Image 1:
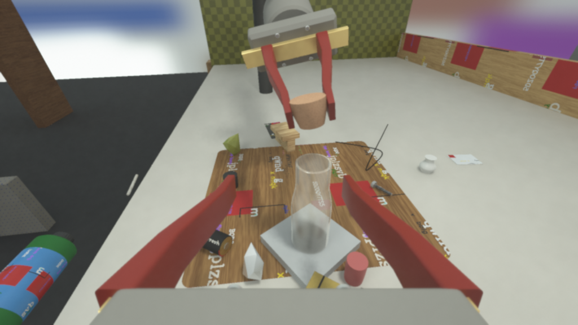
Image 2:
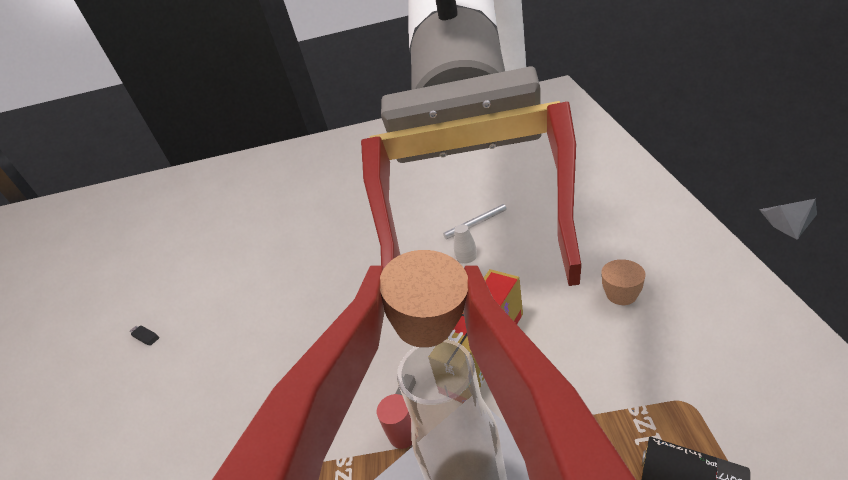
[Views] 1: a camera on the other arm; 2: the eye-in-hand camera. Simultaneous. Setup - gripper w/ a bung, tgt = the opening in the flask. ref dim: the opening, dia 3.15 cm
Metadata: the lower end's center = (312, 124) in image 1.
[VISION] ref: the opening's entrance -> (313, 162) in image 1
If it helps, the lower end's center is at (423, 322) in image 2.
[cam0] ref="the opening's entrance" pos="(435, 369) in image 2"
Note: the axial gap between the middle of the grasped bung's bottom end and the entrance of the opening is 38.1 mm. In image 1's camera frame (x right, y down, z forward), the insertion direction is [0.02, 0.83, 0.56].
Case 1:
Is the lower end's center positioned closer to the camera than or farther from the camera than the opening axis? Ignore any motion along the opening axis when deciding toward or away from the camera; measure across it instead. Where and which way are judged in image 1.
farther

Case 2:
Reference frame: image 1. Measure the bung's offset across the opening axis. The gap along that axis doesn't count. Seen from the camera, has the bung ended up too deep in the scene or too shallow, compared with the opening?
Too deep

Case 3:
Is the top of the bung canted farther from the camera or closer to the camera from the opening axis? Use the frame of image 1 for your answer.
farther

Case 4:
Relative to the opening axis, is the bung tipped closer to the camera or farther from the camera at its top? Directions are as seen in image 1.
farther

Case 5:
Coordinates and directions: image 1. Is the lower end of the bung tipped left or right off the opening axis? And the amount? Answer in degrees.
right, 12°

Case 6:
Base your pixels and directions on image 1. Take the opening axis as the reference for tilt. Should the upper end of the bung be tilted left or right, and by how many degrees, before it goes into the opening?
Right, 12 degrees
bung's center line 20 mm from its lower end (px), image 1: (308, 103)
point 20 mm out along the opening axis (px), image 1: (314, 144)
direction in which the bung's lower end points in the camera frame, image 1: [0.21, 0.86, 0.47]
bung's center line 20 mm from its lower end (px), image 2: (423, 289)
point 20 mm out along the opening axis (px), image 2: (426, 340)
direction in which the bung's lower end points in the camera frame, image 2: [0.00, 0.72, 0.69]
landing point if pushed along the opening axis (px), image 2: (440, 379)
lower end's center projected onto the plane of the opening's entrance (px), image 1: (310, 159)
